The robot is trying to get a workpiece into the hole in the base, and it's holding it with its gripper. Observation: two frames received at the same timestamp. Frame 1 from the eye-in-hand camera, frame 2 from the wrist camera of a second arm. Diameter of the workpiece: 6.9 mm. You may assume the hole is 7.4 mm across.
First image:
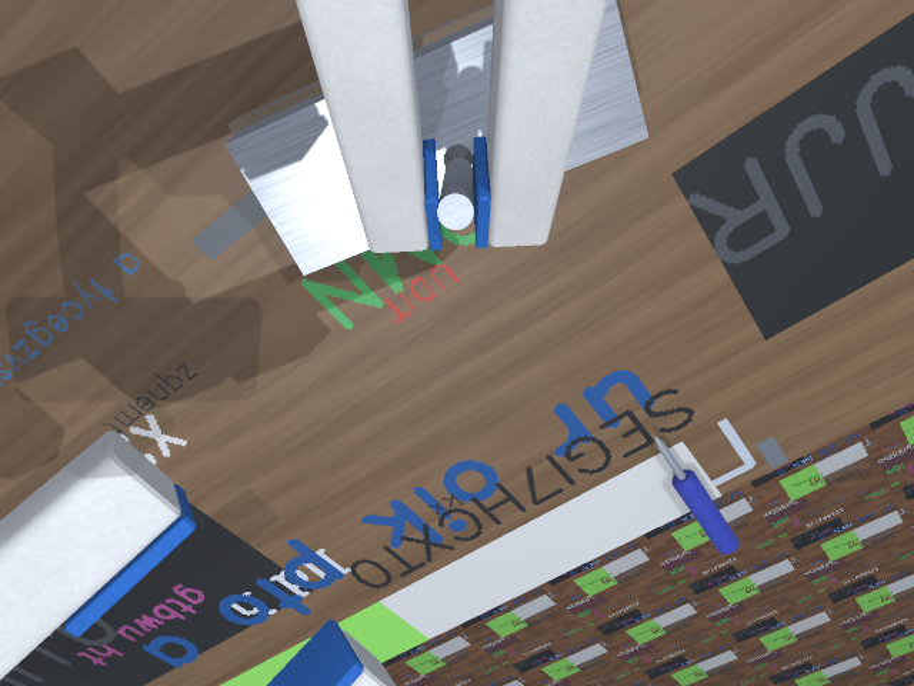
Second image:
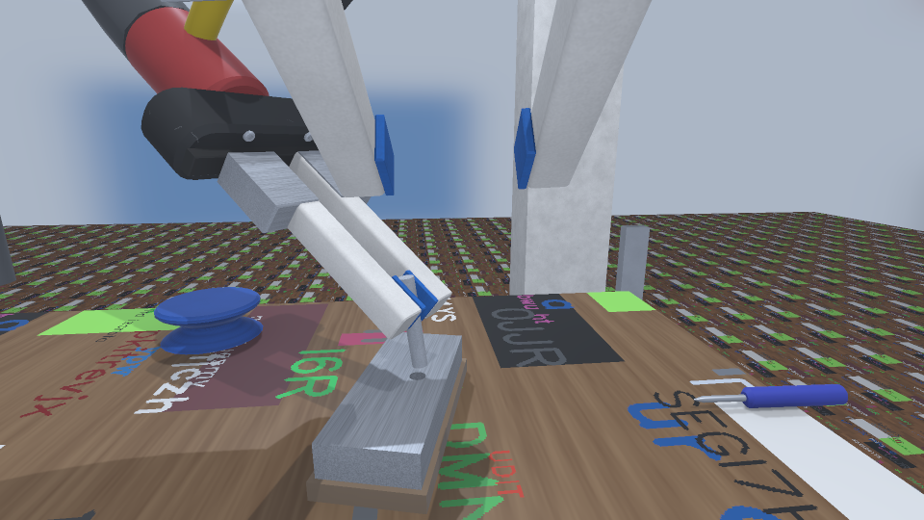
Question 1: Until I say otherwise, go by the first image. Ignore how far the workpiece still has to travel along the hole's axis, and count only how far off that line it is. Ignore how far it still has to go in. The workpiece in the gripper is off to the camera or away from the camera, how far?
Away from the camera, 1.5 mm.
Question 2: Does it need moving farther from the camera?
No.
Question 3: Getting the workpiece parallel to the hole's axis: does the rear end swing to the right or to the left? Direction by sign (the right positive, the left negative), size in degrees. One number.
2
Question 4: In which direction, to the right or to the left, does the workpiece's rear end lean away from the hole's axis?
Left
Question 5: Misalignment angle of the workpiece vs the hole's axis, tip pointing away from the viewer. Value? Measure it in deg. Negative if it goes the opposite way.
7
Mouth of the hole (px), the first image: (458, 159)
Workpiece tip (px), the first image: (459, 172)
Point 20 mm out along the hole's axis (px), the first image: (460, 184)
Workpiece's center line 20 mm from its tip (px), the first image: (457, 189)
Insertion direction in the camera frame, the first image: [-0.04, -0.53, 0.85]
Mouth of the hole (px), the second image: (417, 376)
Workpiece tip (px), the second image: (420, 364)
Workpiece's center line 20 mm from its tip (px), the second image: (413, 322)
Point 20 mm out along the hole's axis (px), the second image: (416, 334)
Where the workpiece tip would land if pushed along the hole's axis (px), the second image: (420, 376)
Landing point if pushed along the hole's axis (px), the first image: (458, 165)
